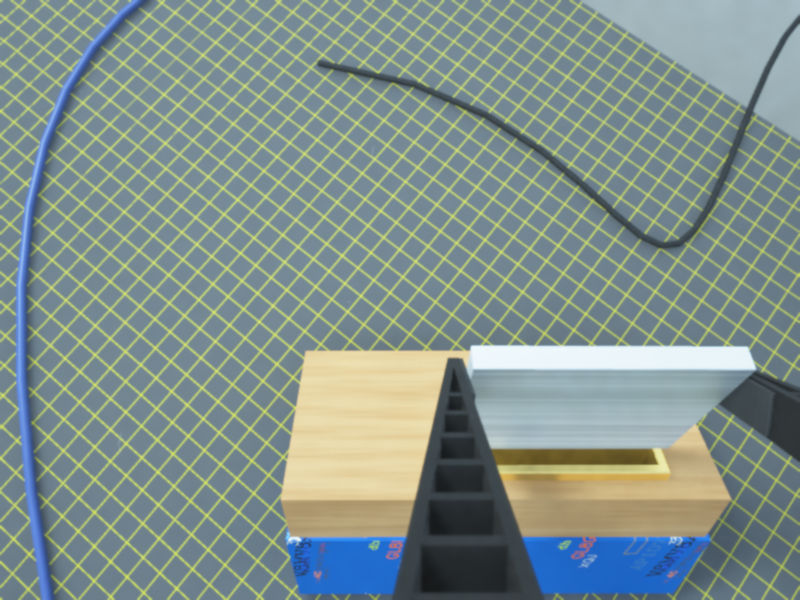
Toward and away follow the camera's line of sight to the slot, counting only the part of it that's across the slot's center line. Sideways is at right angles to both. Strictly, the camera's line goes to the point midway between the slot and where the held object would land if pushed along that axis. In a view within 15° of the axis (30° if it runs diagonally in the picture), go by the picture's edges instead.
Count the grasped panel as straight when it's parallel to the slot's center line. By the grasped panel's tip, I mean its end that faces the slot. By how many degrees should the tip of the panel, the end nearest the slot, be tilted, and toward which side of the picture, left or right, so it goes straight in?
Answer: 7° to the right

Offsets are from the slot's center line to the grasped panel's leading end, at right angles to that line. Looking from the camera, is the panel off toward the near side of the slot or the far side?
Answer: Far side

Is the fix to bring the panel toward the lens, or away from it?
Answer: Toward the lens, 1 mm.

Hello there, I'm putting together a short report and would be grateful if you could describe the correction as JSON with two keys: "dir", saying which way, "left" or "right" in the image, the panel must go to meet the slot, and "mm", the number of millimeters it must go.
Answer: {"dir": "left", "mm": 1}

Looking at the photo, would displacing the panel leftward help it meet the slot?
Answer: Yes

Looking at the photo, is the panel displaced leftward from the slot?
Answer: No

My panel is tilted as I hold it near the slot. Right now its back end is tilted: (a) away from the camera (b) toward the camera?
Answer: b

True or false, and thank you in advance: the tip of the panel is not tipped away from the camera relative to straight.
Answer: False

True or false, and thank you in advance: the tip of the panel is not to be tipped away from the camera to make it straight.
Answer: True
